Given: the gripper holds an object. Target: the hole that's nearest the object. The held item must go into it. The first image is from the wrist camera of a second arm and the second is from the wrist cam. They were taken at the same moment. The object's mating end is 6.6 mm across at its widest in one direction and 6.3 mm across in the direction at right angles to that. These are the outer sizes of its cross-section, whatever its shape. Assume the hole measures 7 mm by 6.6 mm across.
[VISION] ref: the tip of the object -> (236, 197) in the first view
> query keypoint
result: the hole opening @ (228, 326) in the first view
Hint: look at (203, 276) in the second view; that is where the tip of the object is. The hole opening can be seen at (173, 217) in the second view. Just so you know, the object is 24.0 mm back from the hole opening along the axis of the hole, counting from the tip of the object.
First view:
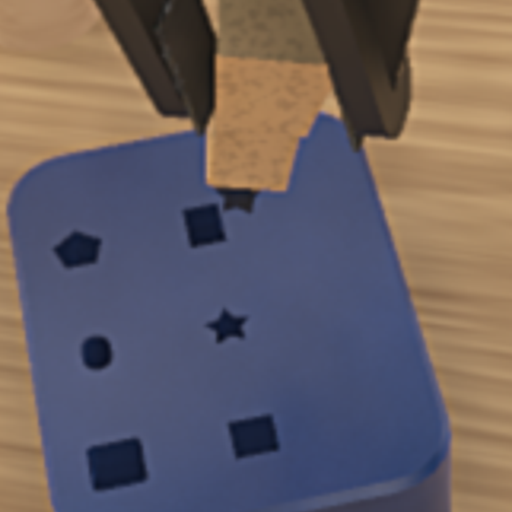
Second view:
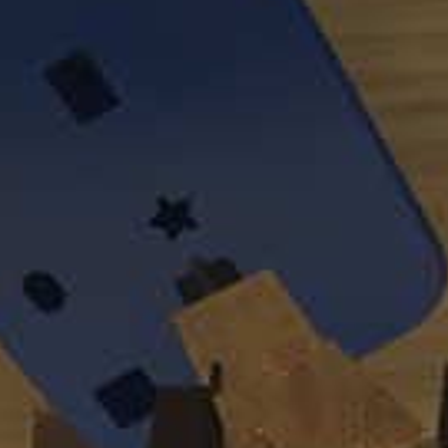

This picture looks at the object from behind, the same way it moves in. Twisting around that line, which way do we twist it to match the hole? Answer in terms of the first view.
Counterclockwise.

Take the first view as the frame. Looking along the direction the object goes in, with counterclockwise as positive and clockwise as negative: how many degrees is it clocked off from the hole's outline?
-11°

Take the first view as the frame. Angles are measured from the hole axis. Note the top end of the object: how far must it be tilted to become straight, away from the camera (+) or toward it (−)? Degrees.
10°

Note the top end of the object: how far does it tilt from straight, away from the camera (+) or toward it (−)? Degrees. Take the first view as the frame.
-10°

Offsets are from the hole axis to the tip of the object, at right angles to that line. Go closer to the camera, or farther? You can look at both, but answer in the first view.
Closer.

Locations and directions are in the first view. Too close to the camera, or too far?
Too far.
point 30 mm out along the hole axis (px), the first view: (208, 189)
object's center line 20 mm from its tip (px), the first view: (255, 113)
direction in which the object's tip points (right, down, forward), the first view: [-0.14, 0.51, 0.85]
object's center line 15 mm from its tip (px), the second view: (252, 355)
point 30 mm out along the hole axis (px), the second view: (189, 343)
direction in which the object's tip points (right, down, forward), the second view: [-0.36, -0.55, 0.75]
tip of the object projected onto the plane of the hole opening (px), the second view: (188, 183)
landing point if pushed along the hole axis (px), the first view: (251, 305)

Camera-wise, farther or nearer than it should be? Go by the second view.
Nearer

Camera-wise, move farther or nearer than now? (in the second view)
Farther
